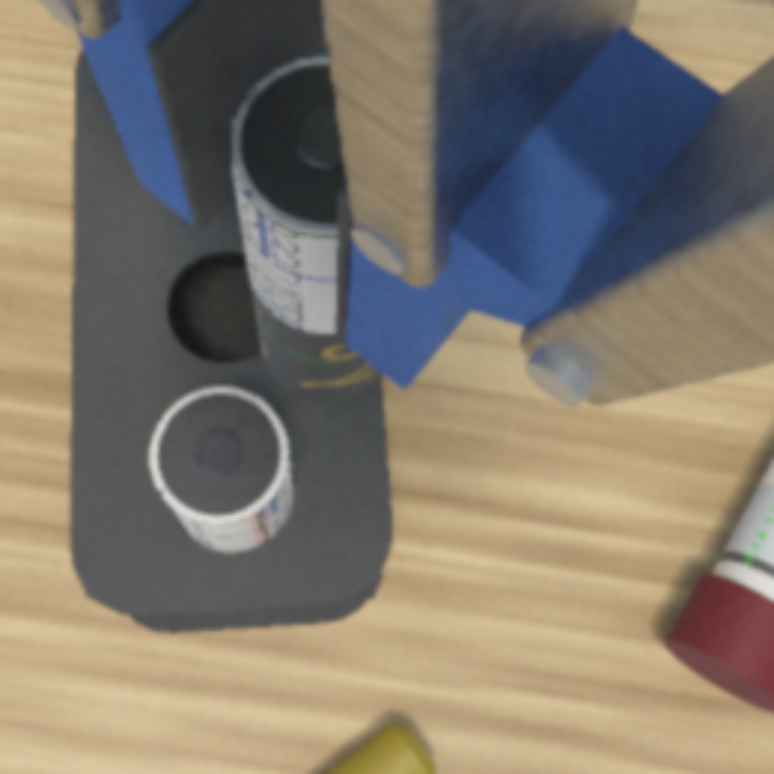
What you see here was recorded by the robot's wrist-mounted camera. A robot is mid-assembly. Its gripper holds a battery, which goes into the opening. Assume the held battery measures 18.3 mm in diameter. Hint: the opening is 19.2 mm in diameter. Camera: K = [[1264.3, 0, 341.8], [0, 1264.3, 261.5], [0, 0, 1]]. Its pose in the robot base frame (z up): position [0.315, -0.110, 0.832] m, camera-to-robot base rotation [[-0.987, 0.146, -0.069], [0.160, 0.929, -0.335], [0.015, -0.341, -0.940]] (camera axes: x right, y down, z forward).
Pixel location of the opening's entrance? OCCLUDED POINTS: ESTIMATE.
[226, 305]
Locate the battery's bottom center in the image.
[325, 339]
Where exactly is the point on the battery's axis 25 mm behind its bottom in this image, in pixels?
[326, 281]
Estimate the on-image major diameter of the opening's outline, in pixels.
120
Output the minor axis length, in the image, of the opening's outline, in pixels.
113
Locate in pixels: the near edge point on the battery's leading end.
[334, 402]
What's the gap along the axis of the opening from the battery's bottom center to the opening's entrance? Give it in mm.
21 mm
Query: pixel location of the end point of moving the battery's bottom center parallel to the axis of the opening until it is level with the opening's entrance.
[325, 376]
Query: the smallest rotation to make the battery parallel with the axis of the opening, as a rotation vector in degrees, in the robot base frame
[0, 0, 0]
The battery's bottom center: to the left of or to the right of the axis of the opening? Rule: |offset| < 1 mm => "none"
Right
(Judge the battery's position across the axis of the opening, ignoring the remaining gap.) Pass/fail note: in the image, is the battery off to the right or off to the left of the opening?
Off to the right
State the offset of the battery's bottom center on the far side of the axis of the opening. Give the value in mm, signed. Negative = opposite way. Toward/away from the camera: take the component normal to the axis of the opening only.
-14
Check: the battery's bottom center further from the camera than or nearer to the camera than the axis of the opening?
Nearer
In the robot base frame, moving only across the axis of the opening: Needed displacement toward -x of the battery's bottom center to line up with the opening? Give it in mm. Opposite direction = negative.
-14
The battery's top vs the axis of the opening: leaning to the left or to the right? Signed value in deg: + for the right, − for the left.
0
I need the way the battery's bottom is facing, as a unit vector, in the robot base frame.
[0.00, 0.00, -1.00]
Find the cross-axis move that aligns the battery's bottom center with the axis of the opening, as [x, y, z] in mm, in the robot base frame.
[13.8, -14.1, 0.0]
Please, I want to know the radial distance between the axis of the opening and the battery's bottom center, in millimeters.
20
